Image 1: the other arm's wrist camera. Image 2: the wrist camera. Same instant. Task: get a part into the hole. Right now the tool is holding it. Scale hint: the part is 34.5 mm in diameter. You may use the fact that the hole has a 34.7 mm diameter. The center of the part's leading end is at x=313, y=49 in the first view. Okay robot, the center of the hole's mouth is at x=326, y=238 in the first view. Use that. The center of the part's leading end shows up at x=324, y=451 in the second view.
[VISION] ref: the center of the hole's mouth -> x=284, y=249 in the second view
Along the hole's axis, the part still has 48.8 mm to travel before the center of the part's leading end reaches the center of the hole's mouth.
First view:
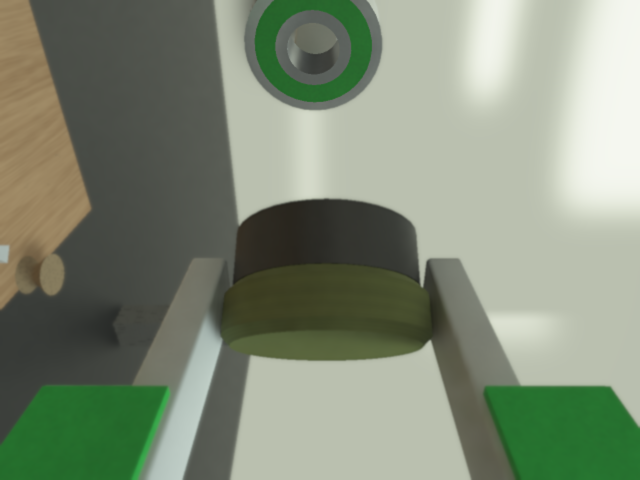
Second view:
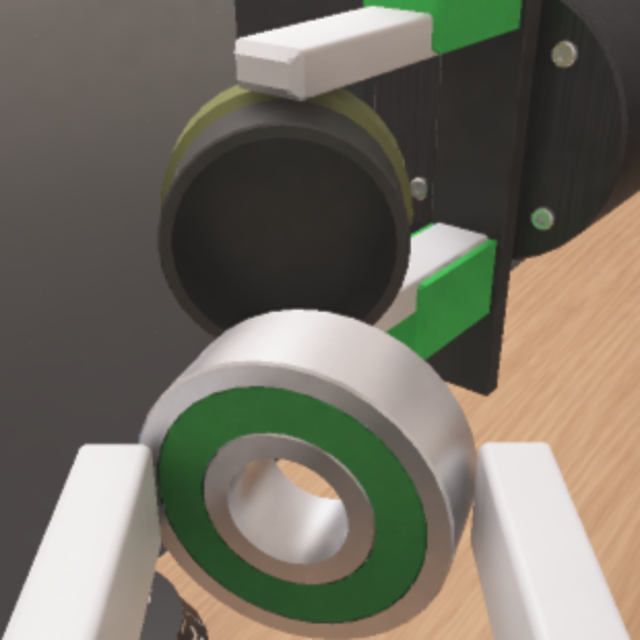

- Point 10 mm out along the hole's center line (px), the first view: x=326, y=197
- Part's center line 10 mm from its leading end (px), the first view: x=314, y=32
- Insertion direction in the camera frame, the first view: [0.00, 0.93, -0.38]
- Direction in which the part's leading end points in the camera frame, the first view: [-0.01, 0.74, -0.67]
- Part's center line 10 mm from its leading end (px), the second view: x=292, y=503
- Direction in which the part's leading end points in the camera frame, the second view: [0.33, -0.49, 0.81]
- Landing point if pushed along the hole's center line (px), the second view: x=320, y=269
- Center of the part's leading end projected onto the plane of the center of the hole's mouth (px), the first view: x=310, y=228
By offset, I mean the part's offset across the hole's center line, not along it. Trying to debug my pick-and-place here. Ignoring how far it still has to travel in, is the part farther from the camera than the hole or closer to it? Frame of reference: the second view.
Farther
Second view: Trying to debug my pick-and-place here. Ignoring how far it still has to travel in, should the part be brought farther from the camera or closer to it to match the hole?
Closer
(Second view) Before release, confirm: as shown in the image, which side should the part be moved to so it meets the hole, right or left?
Left
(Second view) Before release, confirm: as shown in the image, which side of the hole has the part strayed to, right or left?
Right
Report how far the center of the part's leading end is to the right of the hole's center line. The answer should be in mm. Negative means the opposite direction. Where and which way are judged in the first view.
-3
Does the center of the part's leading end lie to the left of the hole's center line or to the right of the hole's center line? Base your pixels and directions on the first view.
Left
